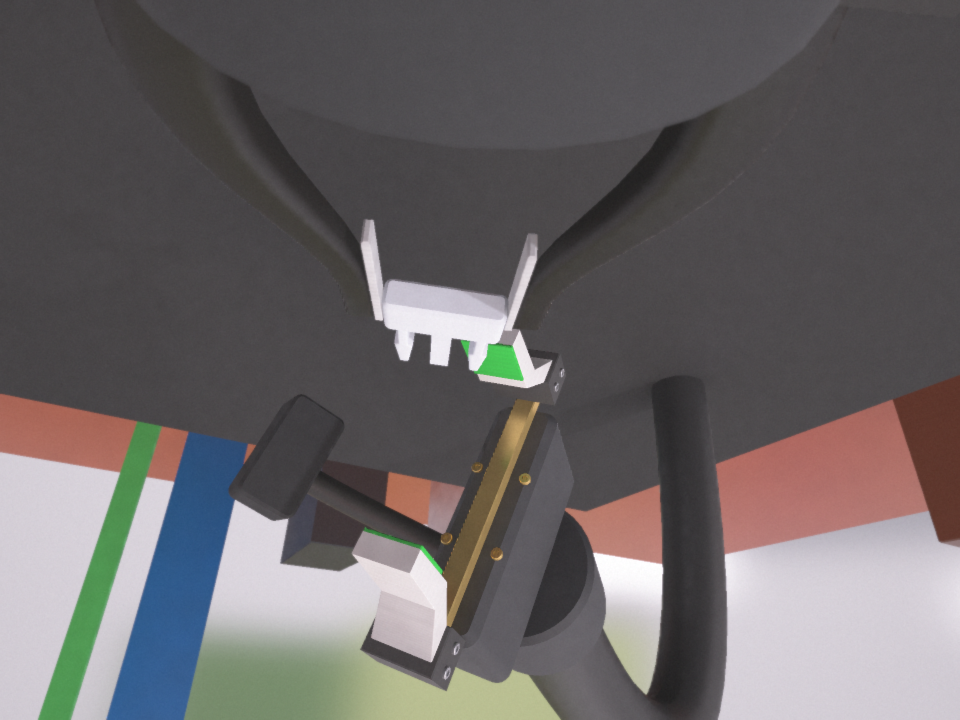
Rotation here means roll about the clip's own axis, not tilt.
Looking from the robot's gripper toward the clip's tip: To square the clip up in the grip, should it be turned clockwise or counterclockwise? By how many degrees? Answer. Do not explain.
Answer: counterclockwise, 4°

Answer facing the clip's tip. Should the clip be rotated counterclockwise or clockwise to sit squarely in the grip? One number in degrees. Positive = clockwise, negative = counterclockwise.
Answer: +4

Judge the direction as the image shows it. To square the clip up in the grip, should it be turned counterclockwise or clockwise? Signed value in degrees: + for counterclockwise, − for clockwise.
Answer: +4

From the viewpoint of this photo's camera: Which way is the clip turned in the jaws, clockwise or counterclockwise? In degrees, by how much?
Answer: clockwise, 4°
